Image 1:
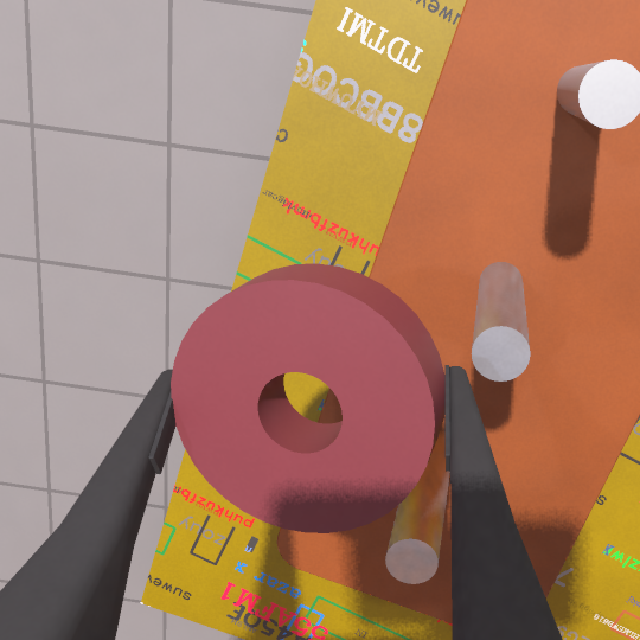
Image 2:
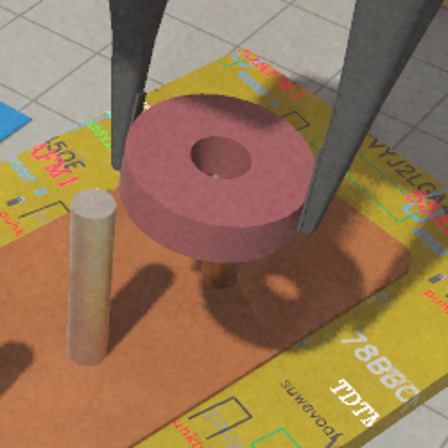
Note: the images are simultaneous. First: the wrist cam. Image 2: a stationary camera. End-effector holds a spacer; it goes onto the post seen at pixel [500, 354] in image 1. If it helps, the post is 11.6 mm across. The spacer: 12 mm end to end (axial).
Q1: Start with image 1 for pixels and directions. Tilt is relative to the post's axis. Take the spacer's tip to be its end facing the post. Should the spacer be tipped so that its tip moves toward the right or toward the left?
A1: Its tip should move toward the left.
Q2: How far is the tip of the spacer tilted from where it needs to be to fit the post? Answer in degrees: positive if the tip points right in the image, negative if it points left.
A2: +5°
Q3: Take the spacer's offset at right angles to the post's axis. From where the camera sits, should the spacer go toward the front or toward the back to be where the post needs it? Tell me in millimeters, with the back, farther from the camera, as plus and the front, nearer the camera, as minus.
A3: -9.4 mm
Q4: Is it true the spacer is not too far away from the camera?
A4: No
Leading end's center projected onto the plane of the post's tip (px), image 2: (204, 248)
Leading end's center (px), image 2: (211, 194)
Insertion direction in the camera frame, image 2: [-0.04, 0.67, 0.74]
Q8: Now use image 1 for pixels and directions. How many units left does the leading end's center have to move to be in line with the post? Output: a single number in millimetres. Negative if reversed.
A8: -30.2
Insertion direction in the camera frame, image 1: [0.06, -0.32, 0.95]
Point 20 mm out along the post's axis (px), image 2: (96, 142)
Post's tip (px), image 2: (93, 204)
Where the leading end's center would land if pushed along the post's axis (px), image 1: (342, 353)
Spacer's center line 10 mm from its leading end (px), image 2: (219, 163)
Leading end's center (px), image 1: (322, 386)
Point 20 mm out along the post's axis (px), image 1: (500, 393)
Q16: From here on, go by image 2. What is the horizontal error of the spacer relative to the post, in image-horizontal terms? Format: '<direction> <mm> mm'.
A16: right 28.9 mm
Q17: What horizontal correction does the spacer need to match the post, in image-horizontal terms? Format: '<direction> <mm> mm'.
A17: left 28.9 mm
